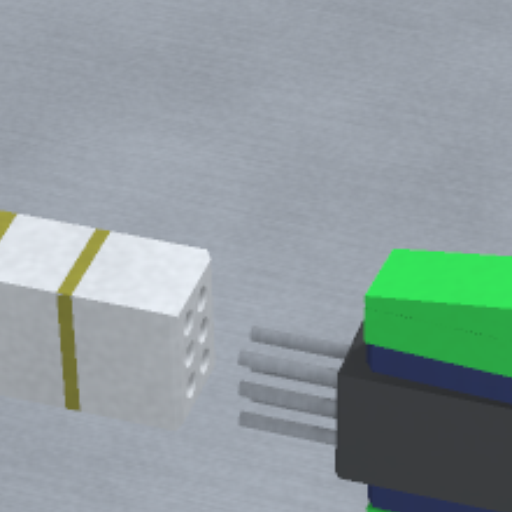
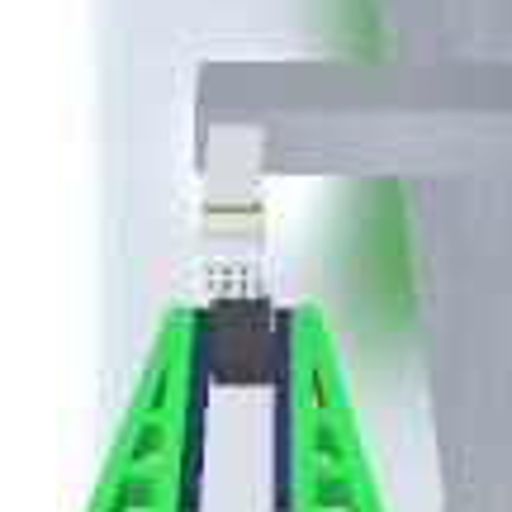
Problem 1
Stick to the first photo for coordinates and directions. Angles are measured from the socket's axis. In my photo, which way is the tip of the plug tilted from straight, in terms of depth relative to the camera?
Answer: Toward the camera

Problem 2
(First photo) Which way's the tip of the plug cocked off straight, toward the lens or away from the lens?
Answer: Toward

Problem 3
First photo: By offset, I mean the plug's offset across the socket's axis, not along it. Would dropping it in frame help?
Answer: No

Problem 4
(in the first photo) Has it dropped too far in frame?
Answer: Yes

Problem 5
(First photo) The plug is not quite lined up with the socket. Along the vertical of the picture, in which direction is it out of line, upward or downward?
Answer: Downward

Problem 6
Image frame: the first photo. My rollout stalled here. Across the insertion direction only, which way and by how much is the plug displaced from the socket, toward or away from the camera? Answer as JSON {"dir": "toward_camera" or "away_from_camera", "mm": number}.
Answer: {"dir": "away_from_camera", "mm": 1.6}

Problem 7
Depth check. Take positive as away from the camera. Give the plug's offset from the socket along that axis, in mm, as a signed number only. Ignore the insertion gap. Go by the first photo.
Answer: +1.6

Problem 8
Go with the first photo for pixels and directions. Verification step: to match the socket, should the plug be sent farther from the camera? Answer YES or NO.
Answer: NO
